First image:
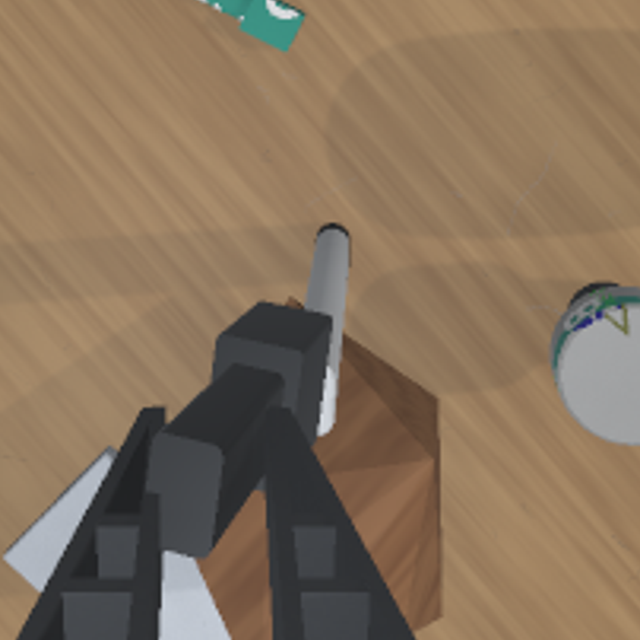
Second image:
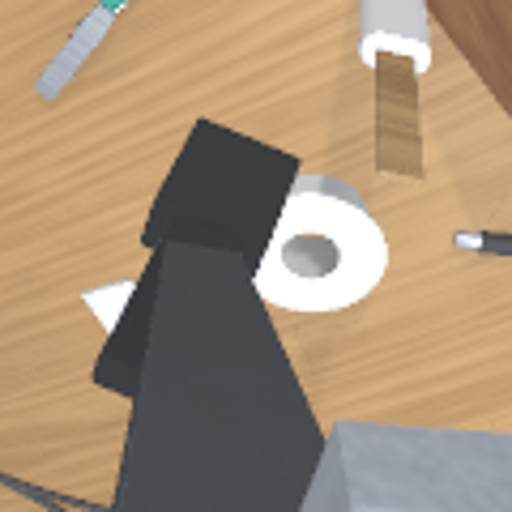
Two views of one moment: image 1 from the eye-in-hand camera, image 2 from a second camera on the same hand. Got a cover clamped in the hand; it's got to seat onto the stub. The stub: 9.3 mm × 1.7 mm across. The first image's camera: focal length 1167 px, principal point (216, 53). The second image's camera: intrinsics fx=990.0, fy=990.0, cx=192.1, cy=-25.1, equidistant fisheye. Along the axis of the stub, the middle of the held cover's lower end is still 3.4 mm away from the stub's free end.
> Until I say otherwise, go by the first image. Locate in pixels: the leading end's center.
(287, 370)
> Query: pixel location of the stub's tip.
(293, 535)
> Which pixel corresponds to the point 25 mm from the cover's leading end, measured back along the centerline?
(244, 420)
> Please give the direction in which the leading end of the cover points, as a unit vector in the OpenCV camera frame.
[0.28, 0.00, 0.96]
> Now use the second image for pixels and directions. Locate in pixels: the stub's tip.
(399, 179)
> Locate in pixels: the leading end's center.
(241, 160)
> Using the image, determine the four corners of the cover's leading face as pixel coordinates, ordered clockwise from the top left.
(198, 114), (303, 158), (282, 203), (183, 161)
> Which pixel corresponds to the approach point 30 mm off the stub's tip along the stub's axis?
(402, 287)
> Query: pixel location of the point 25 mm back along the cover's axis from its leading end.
(197, 256)
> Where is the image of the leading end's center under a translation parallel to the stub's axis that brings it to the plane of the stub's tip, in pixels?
(244, 149)
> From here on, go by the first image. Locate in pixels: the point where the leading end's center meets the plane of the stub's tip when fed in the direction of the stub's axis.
(288, 361)
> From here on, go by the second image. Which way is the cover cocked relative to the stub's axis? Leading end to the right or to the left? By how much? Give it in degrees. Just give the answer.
9° right
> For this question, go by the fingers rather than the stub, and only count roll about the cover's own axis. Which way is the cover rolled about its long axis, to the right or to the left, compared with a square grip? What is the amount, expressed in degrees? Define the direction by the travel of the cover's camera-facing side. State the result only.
8° right
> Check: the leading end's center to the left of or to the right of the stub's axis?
left
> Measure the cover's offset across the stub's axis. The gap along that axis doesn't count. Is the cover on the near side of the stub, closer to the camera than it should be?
Yes
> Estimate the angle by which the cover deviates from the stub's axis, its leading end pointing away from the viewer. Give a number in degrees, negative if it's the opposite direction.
-7
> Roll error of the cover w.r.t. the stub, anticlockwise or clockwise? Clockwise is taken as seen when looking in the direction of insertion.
clockwise
